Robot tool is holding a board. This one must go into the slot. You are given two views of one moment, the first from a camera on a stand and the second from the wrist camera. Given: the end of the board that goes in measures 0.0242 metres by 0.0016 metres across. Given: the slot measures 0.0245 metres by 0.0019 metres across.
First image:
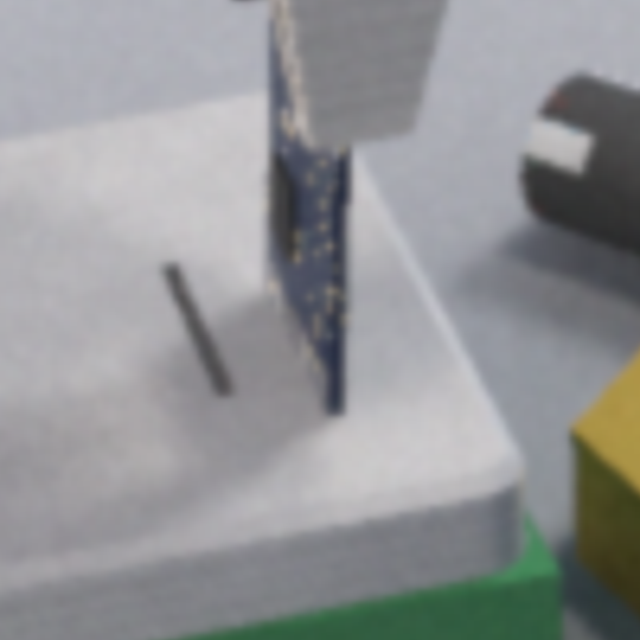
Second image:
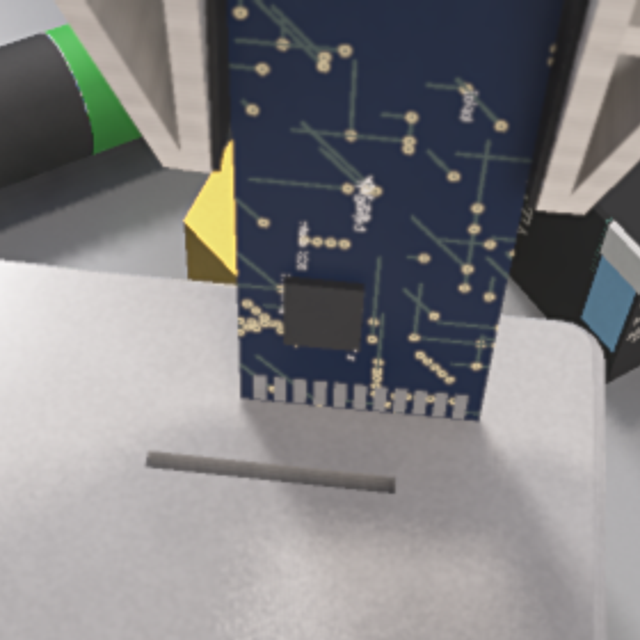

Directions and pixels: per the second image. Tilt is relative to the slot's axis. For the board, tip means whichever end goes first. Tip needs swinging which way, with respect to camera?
Away from the camera.

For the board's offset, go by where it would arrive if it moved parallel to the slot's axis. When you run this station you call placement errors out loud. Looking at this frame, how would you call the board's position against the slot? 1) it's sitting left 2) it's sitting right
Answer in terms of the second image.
2

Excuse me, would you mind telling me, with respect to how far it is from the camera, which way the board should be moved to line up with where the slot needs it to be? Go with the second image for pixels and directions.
Nearer the camera
